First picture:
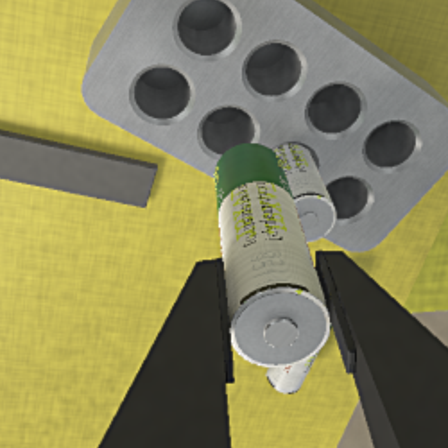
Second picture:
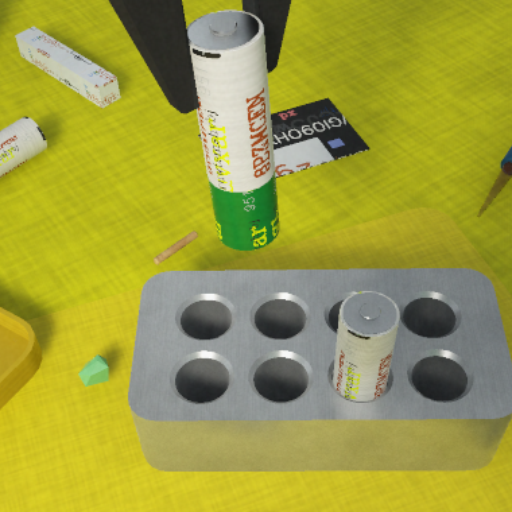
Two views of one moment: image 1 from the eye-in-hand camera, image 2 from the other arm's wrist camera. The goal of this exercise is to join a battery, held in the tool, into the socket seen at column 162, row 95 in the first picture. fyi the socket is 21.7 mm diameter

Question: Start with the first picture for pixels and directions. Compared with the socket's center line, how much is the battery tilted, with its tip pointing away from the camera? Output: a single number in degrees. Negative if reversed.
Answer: 3

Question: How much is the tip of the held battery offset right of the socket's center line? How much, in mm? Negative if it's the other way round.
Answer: 25

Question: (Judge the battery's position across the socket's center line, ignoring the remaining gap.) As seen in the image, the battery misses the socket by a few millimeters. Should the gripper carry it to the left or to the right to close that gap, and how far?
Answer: To the left, 25 mm

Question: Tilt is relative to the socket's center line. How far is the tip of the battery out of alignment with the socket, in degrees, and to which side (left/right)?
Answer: 2 degrees, right
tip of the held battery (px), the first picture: (249, 174)
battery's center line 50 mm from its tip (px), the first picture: (268, 272)
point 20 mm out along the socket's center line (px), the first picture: (163, 117)
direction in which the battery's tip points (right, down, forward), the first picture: [-0.07, -0.46, 0.88]
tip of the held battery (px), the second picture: (248, 229)
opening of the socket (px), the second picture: (202, 377)
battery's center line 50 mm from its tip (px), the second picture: (232, 97)
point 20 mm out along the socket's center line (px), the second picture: (197, 345)
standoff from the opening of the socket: 64 mm
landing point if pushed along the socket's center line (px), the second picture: (253, 346)
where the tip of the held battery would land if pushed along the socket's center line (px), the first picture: (227, 91)
